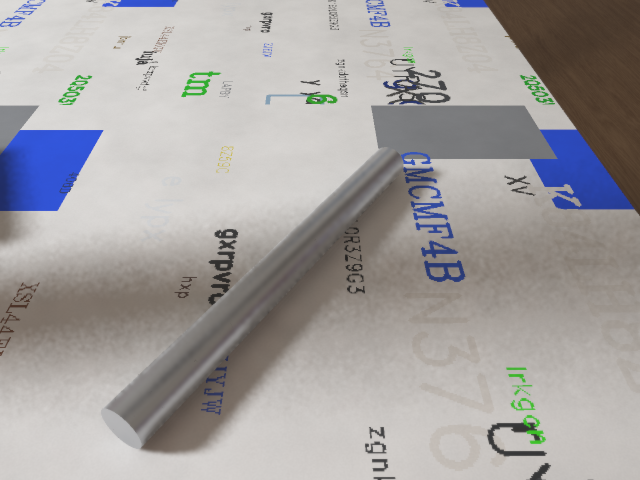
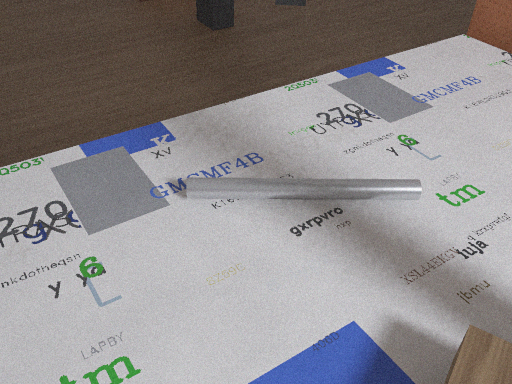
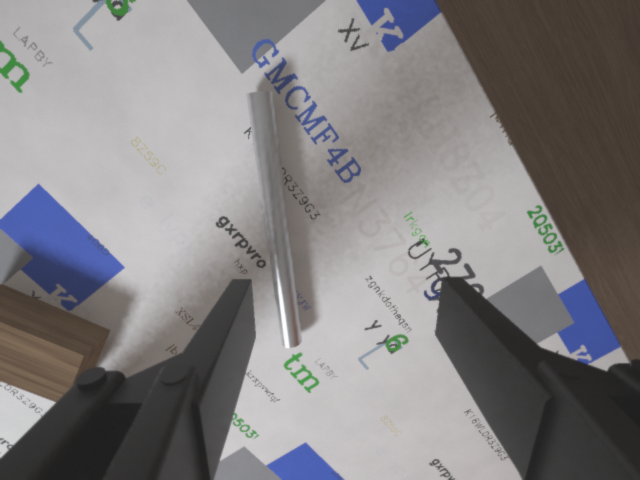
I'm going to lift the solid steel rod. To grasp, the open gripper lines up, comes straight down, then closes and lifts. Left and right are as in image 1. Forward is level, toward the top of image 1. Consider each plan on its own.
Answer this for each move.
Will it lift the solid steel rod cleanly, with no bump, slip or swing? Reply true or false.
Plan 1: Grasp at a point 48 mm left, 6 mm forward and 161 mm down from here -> false
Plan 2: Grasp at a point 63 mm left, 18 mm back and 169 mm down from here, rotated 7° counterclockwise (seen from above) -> true
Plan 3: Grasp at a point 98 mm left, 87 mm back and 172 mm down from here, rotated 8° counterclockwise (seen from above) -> false
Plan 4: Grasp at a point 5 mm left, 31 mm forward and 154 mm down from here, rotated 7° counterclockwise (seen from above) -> false
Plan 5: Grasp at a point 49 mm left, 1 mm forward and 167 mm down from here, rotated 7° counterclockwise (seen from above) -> true
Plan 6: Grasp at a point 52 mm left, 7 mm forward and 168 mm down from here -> true
